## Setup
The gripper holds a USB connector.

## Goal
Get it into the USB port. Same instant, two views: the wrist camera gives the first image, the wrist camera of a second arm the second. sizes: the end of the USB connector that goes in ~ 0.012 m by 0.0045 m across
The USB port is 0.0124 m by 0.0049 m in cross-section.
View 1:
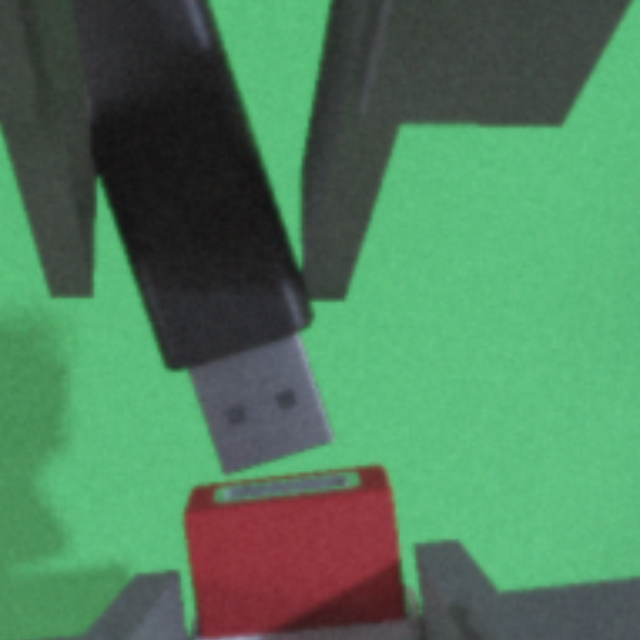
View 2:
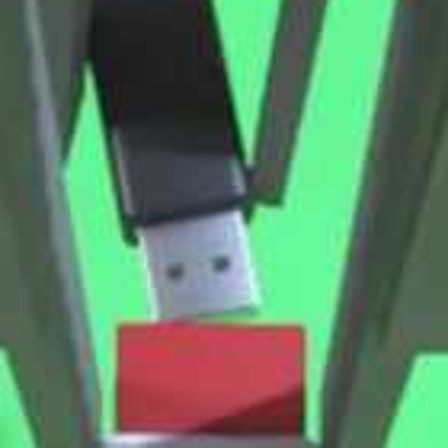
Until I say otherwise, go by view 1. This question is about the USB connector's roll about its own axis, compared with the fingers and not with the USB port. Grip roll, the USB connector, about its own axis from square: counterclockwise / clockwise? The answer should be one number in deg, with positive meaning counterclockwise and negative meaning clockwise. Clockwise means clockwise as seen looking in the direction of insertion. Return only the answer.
-6

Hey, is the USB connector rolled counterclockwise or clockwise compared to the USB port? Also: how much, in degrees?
2 deg clockwise

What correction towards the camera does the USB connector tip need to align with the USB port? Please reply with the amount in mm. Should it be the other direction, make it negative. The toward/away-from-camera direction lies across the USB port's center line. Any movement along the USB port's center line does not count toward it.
2

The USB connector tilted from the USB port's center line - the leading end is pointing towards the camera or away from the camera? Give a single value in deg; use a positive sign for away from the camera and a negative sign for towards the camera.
1

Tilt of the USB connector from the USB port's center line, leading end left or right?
Right

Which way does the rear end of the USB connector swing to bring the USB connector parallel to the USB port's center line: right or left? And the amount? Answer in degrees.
11 deg right

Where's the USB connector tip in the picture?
[279, 455]

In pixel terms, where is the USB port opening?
[286, 487]

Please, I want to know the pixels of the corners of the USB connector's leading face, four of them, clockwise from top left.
[226, 467], [335, 433], [335, 442], [223, 477]

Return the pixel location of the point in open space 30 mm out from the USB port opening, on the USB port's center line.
[248, 194]

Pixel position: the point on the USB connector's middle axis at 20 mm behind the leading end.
[217, 272]

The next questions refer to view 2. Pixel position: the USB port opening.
[211, 341]

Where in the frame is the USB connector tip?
[208, 322]

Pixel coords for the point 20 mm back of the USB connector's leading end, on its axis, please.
[176, 161]

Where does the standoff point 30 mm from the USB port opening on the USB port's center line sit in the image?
[213, 97]

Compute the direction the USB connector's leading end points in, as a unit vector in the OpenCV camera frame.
[0.19, 0.97, -0.16]

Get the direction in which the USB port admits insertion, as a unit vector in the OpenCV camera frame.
[-0.01, 0.98, -0.19]

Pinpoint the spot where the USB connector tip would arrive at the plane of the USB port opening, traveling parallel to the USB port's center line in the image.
[208, 347]

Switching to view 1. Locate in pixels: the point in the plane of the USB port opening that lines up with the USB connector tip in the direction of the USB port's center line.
[283, 483]

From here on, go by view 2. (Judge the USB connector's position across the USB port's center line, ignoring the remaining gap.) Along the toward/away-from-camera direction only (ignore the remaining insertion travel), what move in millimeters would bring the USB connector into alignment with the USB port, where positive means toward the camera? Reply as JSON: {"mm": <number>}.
{"mm": 2}

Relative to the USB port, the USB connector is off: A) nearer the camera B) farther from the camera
B
